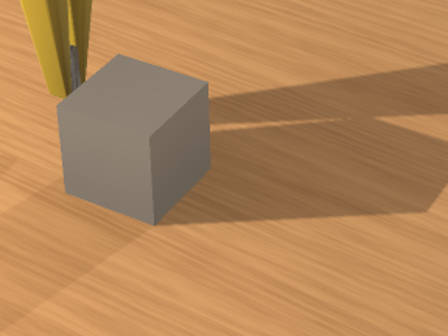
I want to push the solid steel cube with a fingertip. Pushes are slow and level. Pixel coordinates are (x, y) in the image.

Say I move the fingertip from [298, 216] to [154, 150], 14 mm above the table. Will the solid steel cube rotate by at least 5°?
No
